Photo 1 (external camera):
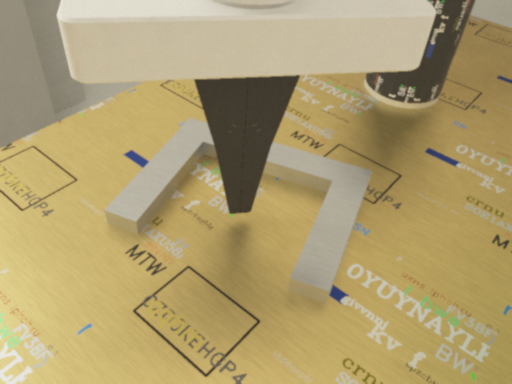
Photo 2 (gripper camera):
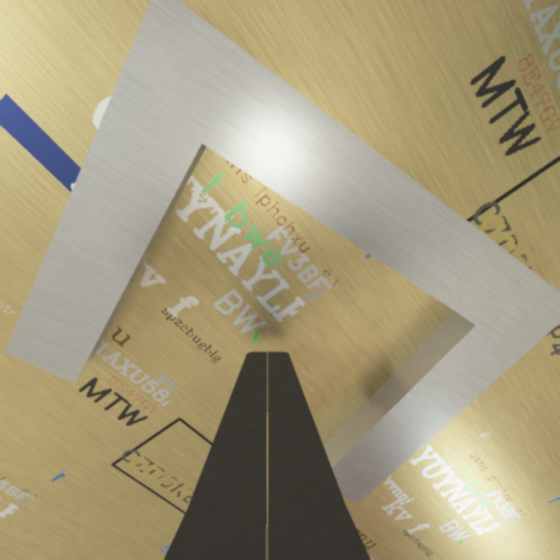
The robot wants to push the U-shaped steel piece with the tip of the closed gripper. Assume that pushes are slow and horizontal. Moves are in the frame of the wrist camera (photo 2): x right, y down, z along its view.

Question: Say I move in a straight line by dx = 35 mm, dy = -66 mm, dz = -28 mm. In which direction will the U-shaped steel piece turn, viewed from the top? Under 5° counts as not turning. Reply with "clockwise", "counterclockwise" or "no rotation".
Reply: no rotation
